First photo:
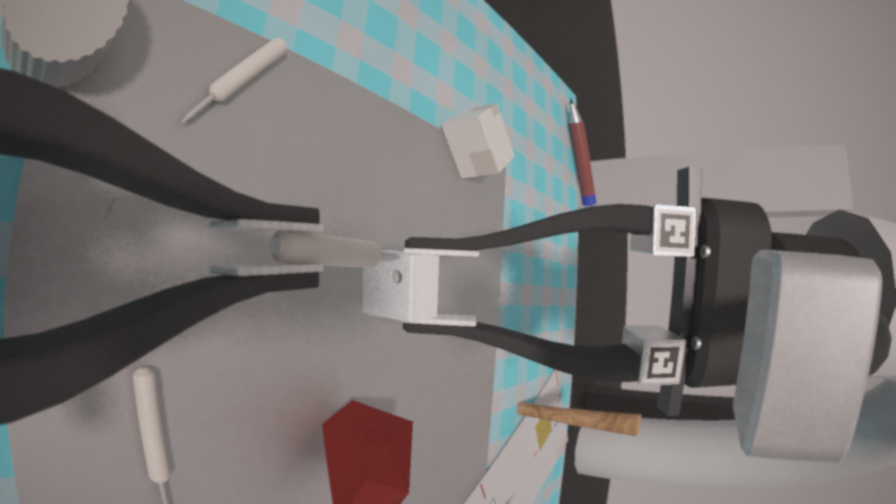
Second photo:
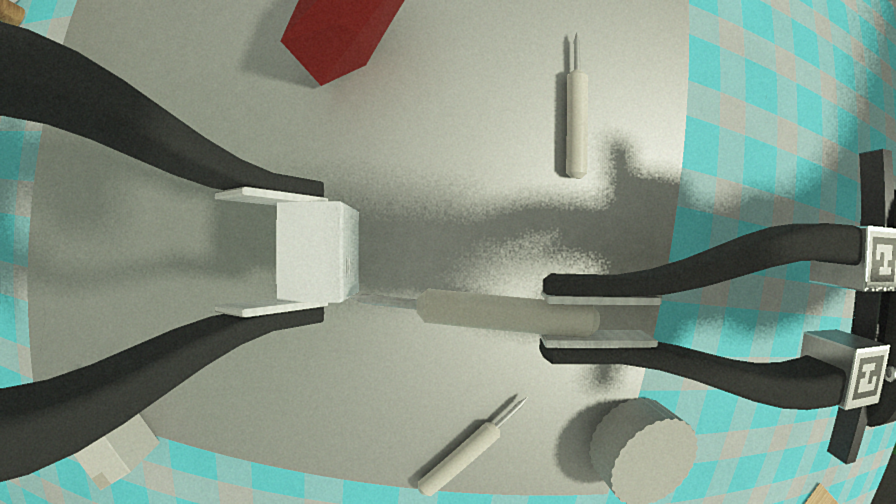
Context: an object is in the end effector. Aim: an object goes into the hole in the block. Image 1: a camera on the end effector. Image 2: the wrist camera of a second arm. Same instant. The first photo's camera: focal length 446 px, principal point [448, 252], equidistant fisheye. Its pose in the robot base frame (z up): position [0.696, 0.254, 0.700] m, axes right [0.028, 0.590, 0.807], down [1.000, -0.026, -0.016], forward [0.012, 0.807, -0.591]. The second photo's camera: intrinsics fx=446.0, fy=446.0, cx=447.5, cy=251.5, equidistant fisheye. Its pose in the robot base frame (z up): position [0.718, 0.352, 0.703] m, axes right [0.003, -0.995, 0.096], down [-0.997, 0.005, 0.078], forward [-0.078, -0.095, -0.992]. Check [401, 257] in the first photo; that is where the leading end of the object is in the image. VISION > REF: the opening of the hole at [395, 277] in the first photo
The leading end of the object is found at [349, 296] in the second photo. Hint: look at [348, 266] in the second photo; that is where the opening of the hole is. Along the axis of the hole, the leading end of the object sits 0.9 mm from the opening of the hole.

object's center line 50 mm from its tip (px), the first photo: [297, 247]
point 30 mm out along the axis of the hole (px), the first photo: [331, 284]
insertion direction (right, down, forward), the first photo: [0.54, -0.03, 0.84]
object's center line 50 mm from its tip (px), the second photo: [564, 318]
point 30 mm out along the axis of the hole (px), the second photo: [472, 266]
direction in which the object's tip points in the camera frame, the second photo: [-0.99, -0.09, 0.10]
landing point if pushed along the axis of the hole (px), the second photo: [346, 296]
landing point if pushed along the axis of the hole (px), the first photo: [402, 257]

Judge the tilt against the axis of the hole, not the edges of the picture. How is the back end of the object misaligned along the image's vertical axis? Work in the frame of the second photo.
Tilted down

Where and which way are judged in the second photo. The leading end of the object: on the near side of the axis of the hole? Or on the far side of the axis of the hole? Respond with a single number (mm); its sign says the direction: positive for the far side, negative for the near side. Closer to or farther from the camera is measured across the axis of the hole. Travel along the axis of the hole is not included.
-2.3

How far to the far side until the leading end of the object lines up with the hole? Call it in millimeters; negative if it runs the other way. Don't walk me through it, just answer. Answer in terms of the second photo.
2.3

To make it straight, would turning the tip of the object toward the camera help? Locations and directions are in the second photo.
Yes

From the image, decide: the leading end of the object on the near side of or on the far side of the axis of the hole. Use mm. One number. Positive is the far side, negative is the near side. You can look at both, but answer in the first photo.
-3.8

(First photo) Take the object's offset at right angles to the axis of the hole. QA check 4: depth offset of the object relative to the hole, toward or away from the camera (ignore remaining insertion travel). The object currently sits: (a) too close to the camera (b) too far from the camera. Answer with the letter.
a
